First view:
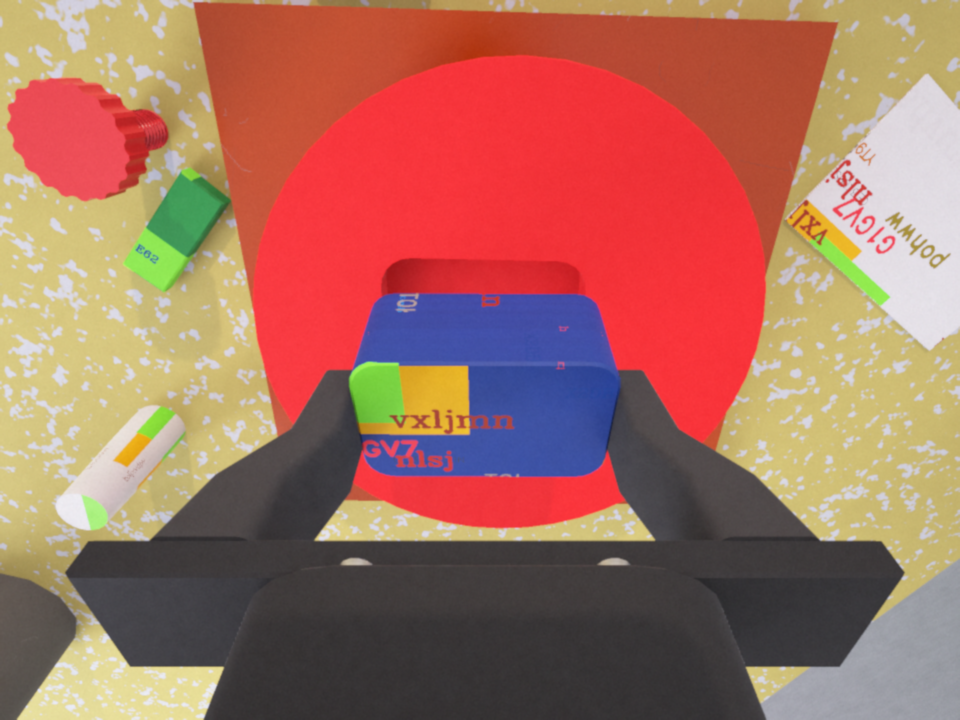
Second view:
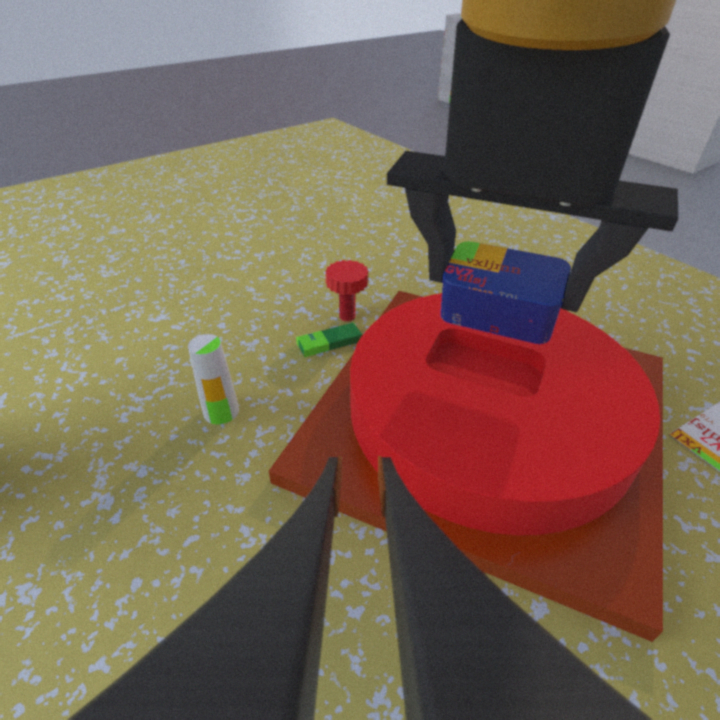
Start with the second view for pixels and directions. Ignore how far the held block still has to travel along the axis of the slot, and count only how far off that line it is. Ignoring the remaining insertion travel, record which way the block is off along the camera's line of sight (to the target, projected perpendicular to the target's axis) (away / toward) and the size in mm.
Away, 5.1 mm
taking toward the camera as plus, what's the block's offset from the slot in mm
-5.1 mm
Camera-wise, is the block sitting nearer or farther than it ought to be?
farther
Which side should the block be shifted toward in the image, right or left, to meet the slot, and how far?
Left, 0.8 mm
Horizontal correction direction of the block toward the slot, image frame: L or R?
L
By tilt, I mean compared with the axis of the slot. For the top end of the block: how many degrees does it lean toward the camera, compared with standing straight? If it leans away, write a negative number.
+10°
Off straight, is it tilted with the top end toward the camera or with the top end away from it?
Top toward
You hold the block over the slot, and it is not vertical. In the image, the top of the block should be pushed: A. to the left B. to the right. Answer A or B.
B
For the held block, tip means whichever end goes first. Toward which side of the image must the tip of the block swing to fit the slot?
Left
